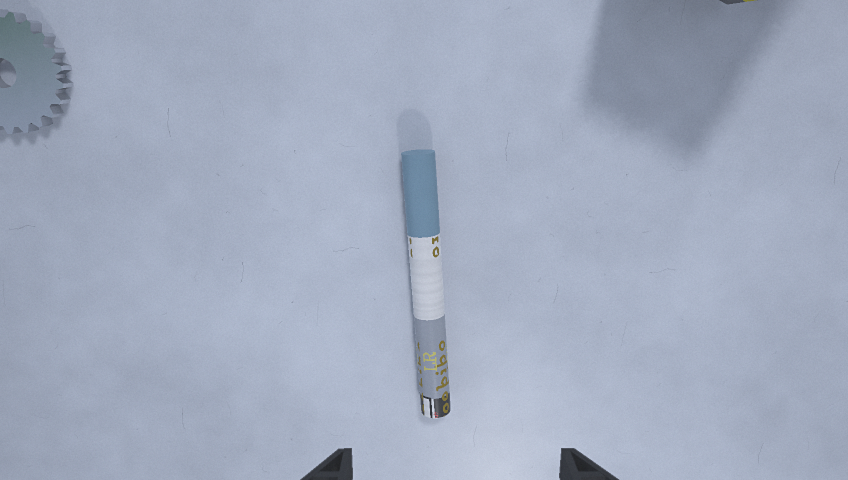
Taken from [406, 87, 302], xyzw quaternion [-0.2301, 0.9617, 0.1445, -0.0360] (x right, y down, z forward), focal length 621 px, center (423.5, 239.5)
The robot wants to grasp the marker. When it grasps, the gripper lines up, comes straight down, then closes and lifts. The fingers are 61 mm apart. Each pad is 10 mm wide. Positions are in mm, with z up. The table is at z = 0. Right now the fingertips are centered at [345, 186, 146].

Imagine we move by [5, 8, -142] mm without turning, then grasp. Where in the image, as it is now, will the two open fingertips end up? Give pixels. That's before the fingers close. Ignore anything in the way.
[366, 295] and [484, 295]

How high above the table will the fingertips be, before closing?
4 mm

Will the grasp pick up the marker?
Yes.

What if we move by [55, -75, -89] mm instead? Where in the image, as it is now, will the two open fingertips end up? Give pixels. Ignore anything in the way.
[330, 114] and [487, 114]

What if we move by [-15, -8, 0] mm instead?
[410, 461] and [617, 460]

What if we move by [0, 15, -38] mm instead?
[345, 427] and [515, 427]

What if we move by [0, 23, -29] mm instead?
[333, 459] and [508, 459]
